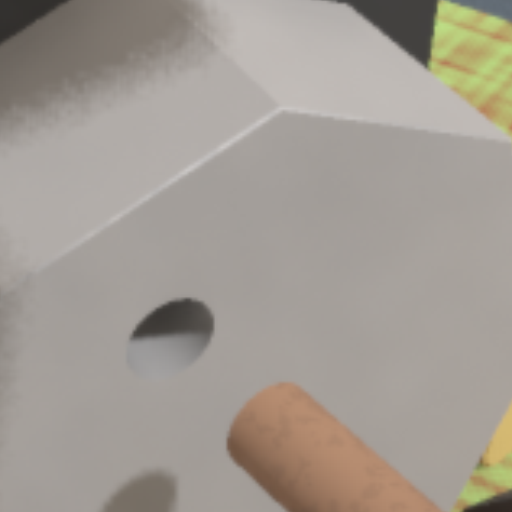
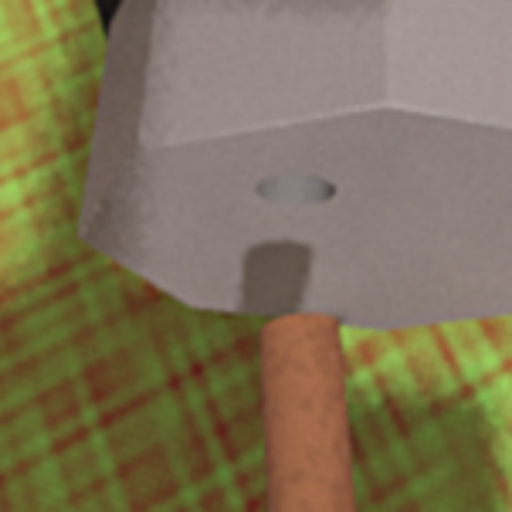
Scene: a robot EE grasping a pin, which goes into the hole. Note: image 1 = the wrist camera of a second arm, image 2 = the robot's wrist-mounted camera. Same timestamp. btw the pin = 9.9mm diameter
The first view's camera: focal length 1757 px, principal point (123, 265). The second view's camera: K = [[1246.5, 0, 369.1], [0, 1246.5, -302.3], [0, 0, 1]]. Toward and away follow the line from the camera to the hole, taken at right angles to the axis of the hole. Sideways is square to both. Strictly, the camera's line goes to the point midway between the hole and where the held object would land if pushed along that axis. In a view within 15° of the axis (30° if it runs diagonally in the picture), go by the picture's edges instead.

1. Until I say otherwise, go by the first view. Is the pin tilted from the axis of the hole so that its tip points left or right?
left
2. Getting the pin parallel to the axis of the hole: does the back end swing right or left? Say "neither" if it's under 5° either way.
left
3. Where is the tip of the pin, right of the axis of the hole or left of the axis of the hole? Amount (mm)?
2.1 mm right
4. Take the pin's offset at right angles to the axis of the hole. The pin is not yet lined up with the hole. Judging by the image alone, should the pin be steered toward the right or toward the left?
Toward the left
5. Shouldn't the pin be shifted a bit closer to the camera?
No
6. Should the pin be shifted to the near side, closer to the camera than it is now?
No
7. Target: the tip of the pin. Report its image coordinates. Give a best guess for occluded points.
(267, 424)
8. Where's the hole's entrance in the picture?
(170, 340)
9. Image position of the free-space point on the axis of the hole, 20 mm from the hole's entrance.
(267, 457)
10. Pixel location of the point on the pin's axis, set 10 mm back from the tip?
(330, 482)
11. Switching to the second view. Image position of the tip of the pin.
(299, 328)
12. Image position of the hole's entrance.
(295, 190)
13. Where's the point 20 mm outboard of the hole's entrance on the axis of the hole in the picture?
(289, 354)
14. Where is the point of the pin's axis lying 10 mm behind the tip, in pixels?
(305, 419)
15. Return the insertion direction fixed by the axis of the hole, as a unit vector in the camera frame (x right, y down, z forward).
[0.00, -0.74, 0.68]
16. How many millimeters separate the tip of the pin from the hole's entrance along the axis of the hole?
17.5 mm
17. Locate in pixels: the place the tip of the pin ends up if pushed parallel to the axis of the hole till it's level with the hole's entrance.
(304, 184)
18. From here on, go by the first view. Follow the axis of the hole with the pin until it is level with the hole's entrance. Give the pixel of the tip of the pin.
(181, 322)
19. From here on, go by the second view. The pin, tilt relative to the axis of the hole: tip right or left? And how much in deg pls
5.9° left
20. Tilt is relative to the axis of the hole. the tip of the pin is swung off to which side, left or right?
left
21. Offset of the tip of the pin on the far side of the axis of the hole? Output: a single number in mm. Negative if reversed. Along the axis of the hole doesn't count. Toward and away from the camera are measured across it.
-2.0
